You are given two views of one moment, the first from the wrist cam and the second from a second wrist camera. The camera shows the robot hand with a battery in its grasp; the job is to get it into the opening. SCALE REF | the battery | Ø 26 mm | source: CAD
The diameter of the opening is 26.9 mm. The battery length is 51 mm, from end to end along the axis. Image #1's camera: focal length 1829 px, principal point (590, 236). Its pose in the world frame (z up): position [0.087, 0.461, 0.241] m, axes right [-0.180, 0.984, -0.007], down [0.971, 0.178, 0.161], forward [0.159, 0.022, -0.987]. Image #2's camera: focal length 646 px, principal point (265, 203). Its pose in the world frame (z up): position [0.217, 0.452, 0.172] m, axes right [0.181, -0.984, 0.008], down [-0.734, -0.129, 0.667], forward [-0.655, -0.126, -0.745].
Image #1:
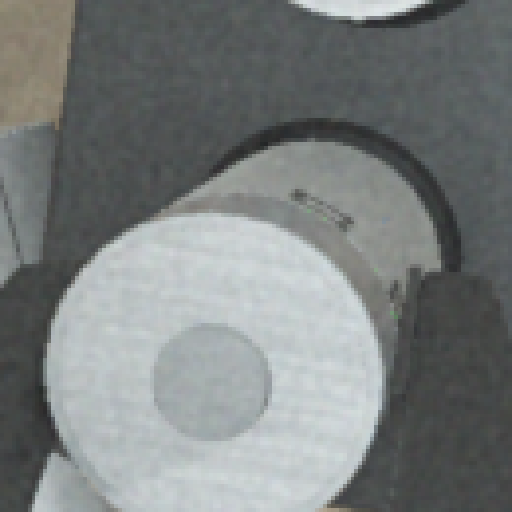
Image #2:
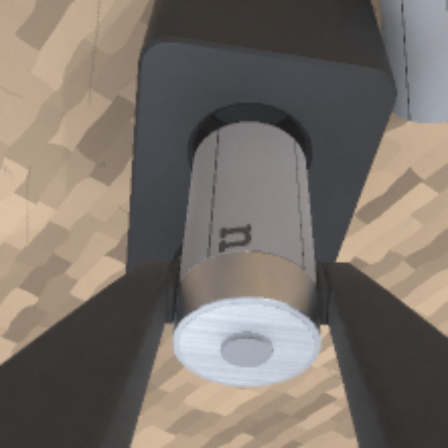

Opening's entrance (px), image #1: (322, 257)
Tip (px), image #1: (315, 265)
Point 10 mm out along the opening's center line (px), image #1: (306, 275)
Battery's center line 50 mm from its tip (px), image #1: (213, 380)
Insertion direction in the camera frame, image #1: [0.01, -0.16, 0.99]
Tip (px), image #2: (249, 167)
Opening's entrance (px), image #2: (249, 155)
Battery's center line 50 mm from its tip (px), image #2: (246, 347)
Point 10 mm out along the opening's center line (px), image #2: (249, 182)
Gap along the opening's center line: 4.5 mm
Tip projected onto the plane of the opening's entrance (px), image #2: (250, 155)
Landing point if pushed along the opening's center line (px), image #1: (321, 257)
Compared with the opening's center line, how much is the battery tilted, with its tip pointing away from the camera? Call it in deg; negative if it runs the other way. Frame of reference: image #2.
0.0
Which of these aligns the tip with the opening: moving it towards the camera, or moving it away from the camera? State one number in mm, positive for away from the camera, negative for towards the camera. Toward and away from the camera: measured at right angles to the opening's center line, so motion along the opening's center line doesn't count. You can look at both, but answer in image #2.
0.0
